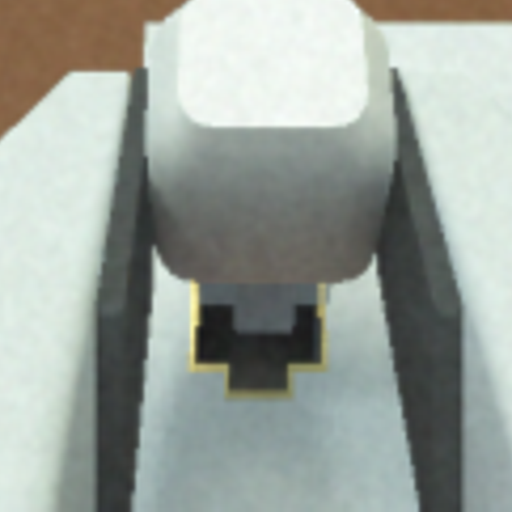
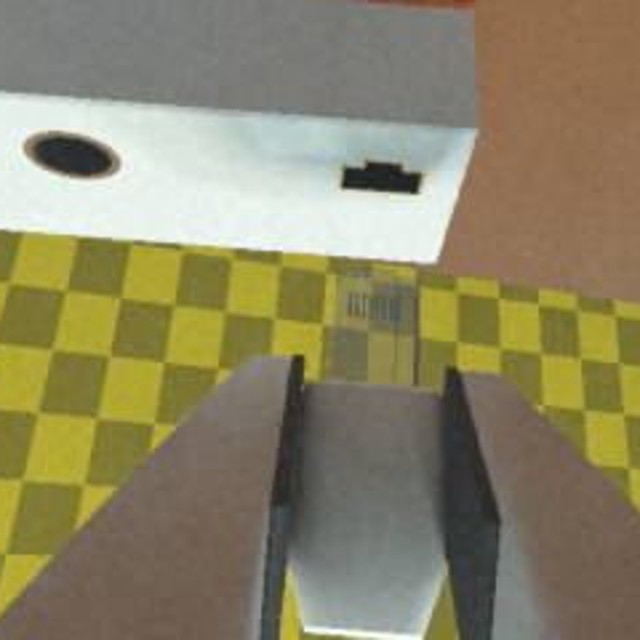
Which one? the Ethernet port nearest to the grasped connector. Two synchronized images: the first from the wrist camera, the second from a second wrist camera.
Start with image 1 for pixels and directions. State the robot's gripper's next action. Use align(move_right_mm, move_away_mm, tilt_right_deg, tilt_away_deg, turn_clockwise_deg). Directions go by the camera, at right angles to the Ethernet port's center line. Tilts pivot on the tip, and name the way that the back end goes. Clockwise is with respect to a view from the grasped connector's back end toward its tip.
align(-0.1, 0.1, 0, 0, 0)
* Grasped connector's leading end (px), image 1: [262, 263]
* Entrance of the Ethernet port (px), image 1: [258, 321]
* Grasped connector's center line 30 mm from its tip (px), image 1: [269, 116]
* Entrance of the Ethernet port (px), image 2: [381, 180]
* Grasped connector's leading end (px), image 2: [376, 282]
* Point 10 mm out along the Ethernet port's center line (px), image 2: [379, 242]
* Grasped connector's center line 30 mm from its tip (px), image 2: [366, 532]
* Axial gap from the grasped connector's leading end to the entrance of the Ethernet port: 16.0 mm
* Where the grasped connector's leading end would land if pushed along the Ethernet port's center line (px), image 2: [380, 180]
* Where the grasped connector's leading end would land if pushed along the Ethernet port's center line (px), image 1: [259, 322]
